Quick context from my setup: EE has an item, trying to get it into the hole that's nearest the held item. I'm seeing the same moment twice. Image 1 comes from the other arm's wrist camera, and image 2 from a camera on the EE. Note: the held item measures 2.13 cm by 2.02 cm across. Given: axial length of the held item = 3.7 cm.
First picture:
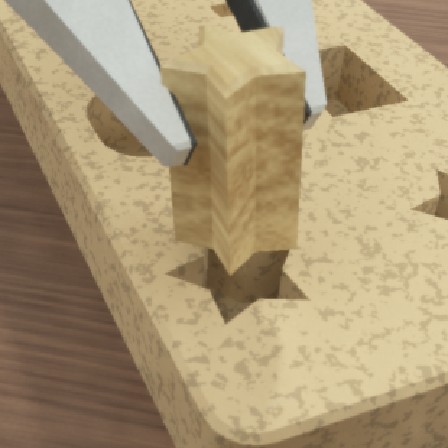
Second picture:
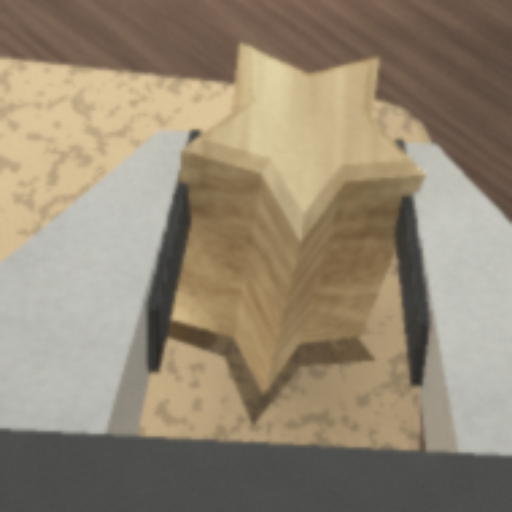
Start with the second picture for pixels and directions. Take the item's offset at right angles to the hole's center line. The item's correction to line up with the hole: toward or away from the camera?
Away
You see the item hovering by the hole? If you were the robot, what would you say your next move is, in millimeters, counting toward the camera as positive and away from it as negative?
-2.0 mm
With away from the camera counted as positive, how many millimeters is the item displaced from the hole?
-2.0 mm
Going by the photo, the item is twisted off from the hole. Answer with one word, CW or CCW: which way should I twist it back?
CW
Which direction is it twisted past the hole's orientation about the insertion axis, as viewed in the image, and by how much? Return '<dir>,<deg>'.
counterclockwise,4
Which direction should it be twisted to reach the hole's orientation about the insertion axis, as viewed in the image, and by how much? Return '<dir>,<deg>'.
clockwise,4
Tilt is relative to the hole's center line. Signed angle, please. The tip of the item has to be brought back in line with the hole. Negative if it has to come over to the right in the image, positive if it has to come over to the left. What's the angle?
-5°
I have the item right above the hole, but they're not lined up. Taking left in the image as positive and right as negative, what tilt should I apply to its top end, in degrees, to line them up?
5°
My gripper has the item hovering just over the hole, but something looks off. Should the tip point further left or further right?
Further right.
